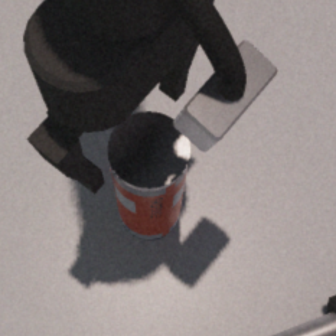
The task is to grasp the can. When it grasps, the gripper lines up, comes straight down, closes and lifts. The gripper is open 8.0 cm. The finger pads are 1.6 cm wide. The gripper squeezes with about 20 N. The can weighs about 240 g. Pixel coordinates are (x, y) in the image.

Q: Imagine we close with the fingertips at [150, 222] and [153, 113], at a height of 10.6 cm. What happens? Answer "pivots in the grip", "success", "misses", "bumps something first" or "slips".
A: success
